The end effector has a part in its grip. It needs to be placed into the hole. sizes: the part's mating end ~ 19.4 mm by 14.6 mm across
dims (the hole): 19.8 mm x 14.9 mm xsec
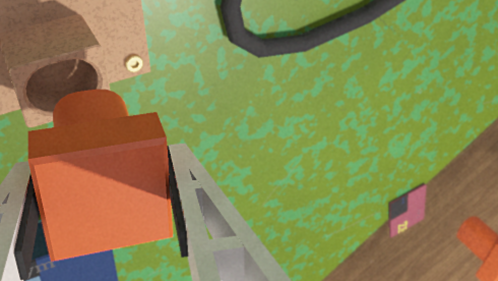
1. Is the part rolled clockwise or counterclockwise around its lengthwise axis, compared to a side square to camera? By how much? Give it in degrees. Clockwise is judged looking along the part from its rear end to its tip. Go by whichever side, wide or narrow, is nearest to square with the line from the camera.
clockwise, 2°
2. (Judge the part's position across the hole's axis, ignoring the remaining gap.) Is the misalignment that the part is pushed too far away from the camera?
Yes
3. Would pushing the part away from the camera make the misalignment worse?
Yes
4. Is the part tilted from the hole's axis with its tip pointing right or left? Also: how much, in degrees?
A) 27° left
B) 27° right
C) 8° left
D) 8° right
D
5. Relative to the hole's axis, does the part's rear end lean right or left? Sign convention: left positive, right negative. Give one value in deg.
8
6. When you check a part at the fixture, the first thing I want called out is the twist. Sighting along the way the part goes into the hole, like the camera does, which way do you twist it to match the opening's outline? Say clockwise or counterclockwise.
counterclockwise
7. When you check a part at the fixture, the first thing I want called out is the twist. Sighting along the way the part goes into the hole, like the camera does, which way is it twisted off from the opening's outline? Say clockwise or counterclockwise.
clockwise
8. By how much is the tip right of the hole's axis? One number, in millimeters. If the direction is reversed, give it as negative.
3.4
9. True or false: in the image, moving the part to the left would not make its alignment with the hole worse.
True
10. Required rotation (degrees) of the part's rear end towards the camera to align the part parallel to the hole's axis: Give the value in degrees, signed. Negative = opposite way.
-8
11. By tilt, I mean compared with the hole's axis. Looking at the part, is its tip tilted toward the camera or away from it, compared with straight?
away
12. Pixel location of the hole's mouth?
(63, 87)
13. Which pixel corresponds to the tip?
(90, 112)
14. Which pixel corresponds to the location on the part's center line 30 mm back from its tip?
(102, 178)
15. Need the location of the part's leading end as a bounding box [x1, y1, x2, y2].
[57, 91, 121, 133]
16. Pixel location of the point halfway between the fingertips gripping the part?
(103, 164)
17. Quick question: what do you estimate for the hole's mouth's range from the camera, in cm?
15.5 cm
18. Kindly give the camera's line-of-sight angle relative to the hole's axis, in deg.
33°
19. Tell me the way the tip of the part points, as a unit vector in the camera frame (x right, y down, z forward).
[-0.26, -0.50, 0.82]
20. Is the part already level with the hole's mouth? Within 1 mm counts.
no
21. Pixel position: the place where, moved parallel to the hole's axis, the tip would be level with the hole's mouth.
(81, 95)
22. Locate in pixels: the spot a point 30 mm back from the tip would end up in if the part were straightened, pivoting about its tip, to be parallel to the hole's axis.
(125, 183)
